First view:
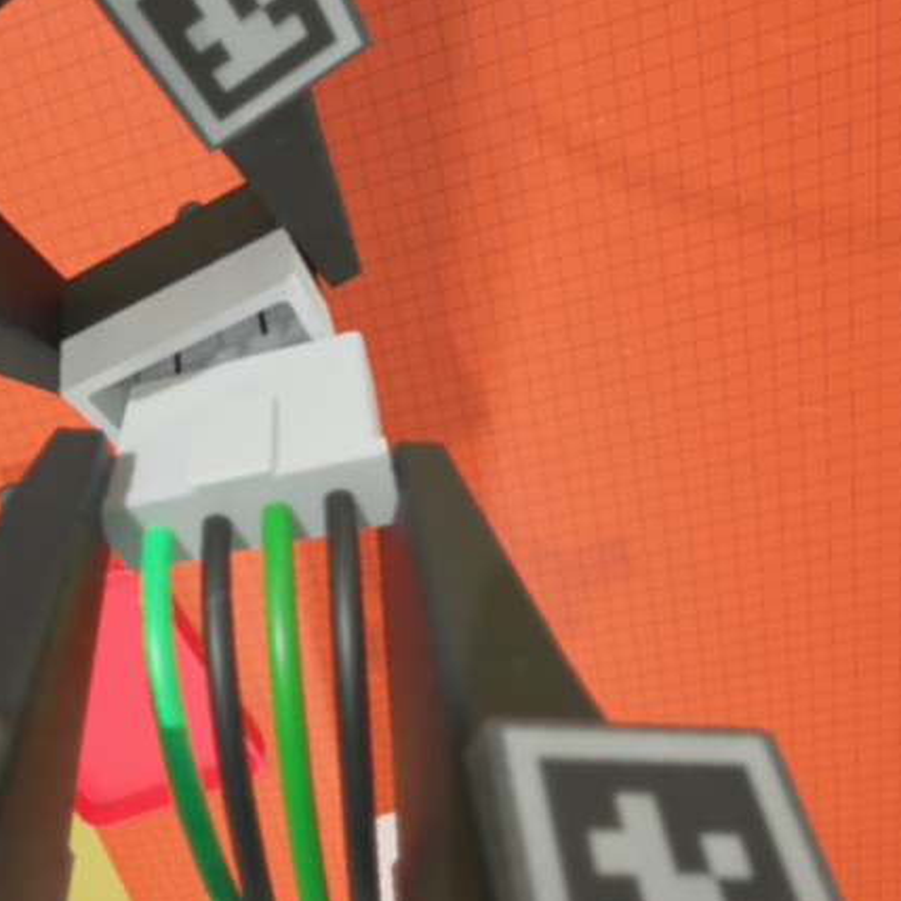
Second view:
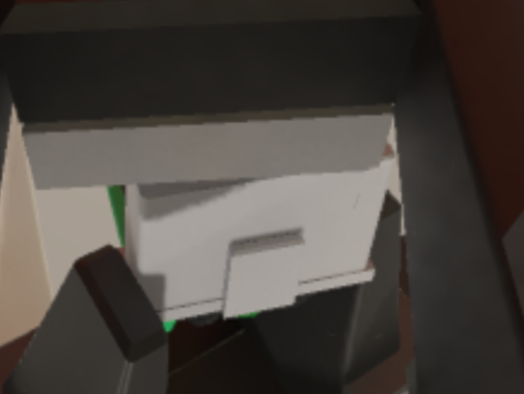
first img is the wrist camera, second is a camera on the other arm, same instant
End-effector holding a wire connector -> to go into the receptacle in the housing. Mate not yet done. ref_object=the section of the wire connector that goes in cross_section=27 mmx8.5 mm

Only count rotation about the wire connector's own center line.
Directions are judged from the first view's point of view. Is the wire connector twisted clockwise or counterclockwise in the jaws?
Counterclockwise

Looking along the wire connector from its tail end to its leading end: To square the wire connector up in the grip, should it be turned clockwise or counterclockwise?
Clockwise

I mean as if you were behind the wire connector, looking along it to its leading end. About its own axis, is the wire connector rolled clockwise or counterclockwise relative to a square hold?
Counterclockwise

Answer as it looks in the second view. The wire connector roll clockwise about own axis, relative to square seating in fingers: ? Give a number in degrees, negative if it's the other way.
19
